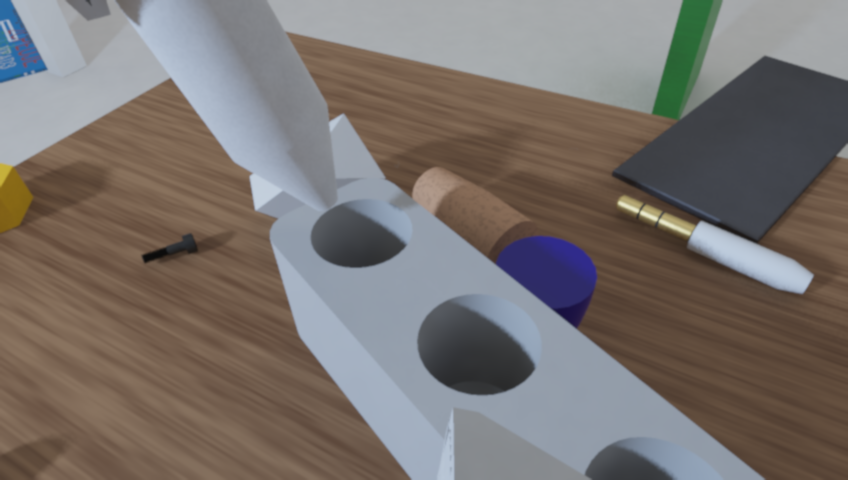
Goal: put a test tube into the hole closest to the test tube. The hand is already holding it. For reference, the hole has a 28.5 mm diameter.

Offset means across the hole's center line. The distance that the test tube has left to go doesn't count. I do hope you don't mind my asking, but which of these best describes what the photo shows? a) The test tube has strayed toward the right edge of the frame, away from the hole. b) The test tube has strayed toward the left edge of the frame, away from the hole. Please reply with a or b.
b
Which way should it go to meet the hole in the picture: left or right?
Right
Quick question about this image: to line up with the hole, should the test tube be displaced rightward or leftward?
It should be displaced rightward.
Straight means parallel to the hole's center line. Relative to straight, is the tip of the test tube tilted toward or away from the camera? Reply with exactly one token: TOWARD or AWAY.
TOWARD
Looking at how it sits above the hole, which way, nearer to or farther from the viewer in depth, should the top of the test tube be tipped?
Toward the viewer
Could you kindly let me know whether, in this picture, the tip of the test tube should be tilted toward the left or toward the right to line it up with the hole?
The tip should be tilted toward the left.
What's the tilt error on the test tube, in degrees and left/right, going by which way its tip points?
20° right
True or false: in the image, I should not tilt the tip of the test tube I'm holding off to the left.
False
